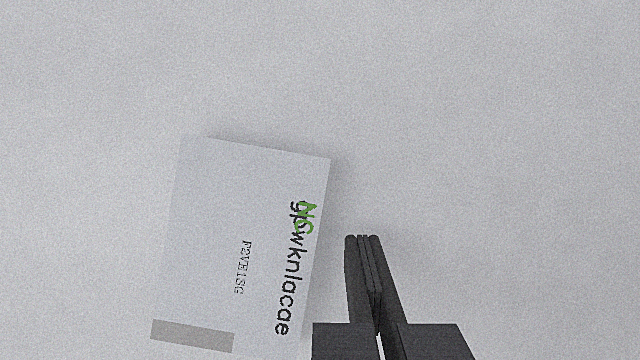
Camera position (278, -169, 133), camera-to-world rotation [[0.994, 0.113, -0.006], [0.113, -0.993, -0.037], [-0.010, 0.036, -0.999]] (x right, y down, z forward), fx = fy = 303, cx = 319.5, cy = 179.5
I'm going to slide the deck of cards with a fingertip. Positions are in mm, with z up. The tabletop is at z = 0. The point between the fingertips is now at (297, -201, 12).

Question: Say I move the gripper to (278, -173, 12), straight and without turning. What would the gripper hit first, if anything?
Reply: The deck of cards

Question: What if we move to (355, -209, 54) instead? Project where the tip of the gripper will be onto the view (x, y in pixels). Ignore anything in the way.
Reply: (595, 352)
